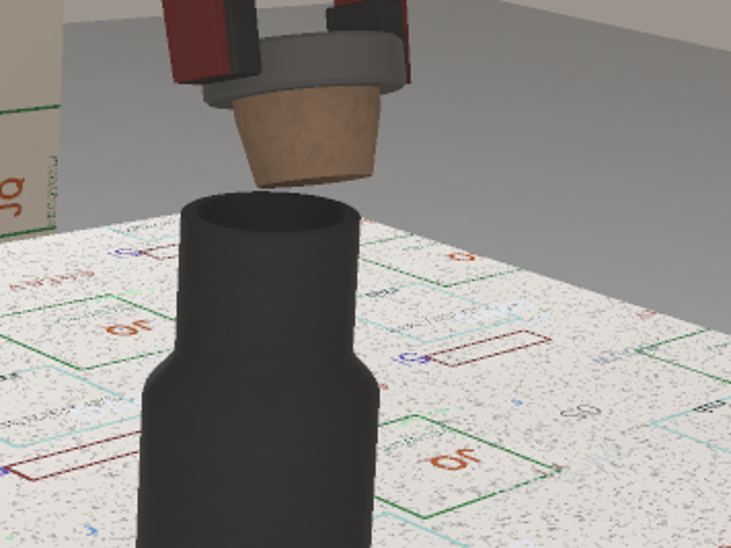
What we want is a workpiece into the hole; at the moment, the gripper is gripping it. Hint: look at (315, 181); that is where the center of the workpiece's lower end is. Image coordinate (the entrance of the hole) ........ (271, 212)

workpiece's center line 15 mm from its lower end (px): (308, 110)
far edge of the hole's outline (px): (273, 194)
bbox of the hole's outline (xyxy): [195, 194, 347, 231]
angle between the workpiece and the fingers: 0.0°
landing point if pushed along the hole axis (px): (314, 200)
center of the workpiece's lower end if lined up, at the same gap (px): (272, 192)
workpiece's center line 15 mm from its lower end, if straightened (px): (318, 111)

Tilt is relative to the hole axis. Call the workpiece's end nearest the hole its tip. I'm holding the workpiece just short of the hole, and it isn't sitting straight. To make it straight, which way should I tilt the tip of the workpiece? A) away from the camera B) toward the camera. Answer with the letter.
A

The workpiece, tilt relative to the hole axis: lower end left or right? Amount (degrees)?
8.2° right

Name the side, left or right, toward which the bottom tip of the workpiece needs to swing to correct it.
left

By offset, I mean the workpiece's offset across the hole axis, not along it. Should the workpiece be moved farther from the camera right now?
No

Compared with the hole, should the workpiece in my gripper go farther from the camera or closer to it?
It should go closer to the camera.
